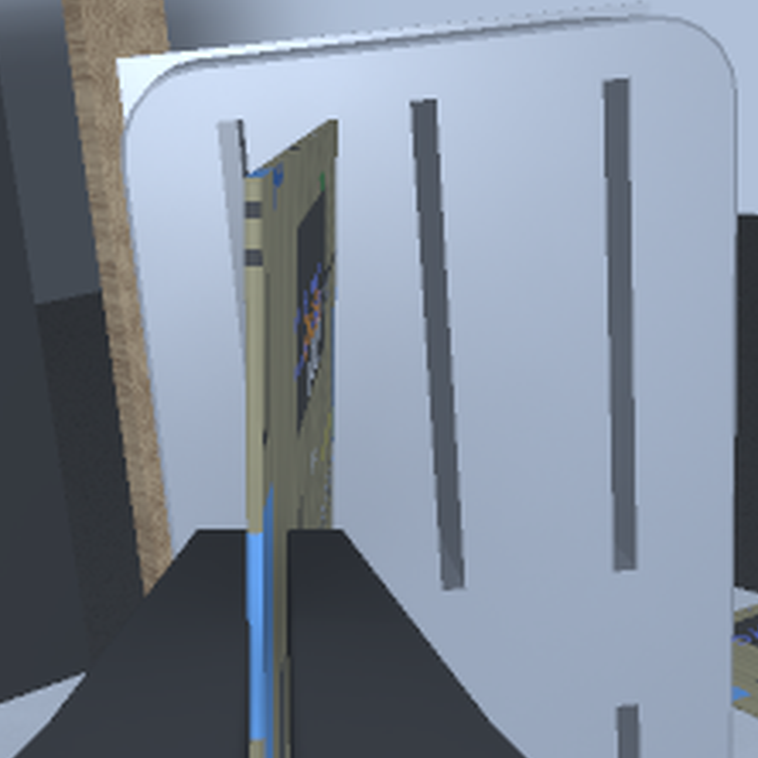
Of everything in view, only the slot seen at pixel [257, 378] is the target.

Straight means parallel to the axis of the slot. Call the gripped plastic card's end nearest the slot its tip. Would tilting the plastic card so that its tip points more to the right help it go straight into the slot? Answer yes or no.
no

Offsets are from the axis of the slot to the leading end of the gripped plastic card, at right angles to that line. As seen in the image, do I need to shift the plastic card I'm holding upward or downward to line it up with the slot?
downward

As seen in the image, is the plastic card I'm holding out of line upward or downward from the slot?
upward

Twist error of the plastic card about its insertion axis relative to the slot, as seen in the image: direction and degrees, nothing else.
clockwise 6°

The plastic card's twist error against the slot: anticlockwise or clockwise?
The twist error is clockwise.

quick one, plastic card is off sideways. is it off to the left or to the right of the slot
to the right

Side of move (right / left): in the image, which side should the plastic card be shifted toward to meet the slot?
Left

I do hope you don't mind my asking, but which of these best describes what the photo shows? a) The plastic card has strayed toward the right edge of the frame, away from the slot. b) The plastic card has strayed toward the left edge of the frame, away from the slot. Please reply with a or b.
a
